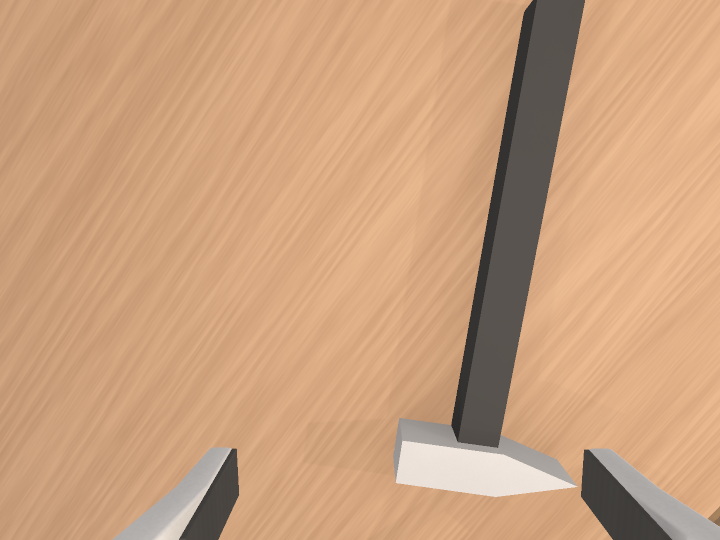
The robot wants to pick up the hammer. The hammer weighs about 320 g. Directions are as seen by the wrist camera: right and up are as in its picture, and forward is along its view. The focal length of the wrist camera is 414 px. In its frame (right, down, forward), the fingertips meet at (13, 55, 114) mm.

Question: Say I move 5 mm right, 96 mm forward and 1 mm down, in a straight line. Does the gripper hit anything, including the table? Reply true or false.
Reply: true

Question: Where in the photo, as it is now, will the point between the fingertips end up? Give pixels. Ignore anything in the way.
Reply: (397, 381)

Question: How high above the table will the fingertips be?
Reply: 11 mm

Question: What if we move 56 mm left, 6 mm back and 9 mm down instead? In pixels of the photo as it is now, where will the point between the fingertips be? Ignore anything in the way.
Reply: (197, 516)

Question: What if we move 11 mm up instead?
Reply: (408, 431)

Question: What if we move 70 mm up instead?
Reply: (408, 216)

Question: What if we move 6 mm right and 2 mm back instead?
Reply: (431, 476)
